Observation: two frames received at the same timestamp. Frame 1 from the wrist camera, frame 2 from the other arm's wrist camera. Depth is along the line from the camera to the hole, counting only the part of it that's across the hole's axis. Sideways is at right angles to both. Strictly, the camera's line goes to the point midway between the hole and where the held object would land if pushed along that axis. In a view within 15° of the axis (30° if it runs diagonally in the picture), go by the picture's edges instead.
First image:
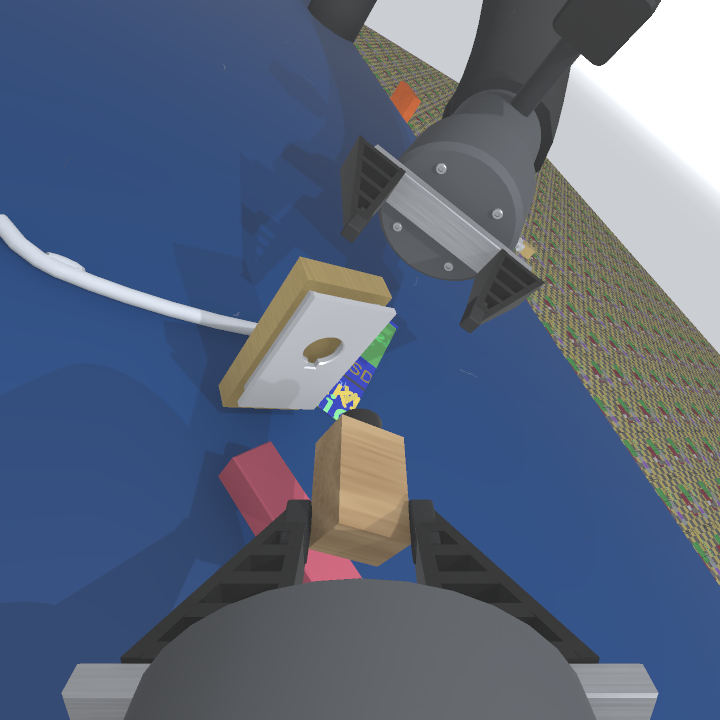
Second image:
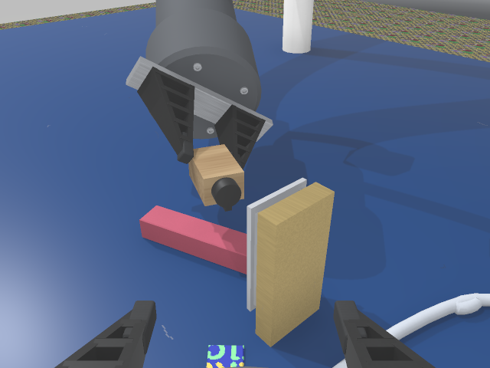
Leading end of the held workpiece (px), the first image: [359, 421]
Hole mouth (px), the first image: [323, 351]
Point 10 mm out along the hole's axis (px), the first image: [331, 374]
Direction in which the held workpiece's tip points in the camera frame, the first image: [0.00, -0.71, 0.71]
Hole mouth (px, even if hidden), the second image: [273, 235]
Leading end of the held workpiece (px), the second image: [228, 196]
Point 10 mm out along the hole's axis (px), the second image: [258, 225]
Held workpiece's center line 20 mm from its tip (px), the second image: [216, 176]
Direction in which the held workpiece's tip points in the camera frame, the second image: [0.34, 0.50, -0.80]
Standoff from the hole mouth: 31.9 mm
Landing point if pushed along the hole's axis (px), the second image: [274, 226]
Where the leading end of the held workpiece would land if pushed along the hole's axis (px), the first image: [330, 342]
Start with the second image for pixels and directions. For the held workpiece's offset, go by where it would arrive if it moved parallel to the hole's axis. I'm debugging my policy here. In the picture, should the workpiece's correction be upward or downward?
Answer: Downward
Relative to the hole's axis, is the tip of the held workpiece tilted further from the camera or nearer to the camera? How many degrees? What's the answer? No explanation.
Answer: Nearer, 15.1°
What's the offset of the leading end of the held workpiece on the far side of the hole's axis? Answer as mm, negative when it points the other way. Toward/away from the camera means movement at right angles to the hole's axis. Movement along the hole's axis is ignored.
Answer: -3.7
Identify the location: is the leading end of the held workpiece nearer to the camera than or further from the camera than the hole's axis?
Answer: Nearer
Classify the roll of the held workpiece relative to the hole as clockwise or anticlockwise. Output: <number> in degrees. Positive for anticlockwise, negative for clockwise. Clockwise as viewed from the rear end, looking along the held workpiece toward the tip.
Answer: 0.9
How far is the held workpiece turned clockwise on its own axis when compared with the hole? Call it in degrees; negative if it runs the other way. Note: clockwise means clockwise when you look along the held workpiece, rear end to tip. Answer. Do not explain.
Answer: -0.9
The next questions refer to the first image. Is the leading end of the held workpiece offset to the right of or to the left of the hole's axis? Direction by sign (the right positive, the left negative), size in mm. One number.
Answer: 3.3
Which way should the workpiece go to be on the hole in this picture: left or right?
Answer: left
